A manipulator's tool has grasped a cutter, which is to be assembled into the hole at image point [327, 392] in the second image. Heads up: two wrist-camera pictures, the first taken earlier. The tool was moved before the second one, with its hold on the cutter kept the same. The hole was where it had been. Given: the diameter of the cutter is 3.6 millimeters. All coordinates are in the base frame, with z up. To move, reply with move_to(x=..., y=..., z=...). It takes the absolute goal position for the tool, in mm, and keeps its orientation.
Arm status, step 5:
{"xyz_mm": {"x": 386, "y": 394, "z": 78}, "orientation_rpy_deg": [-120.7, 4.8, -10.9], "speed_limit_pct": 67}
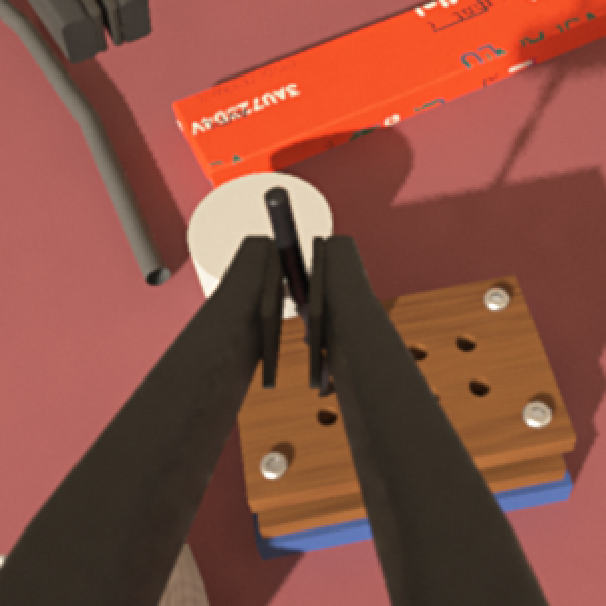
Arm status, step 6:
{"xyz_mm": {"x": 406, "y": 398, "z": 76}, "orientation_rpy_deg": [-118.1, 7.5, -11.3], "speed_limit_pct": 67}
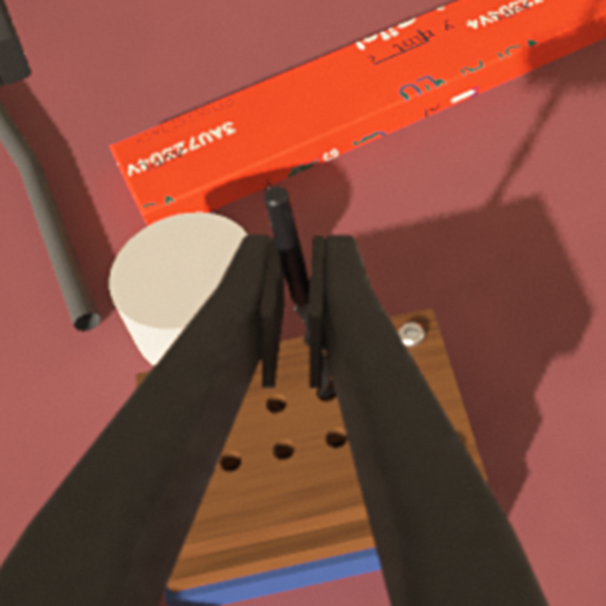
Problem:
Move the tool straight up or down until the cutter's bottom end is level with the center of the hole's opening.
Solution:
move_to(x=406, y=398, z=76)
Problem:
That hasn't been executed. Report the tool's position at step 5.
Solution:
{"x": 386, "y": 394, "z": 78}
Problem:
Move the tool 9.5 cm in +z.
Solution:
move_to(x=406, y=398, z=171)
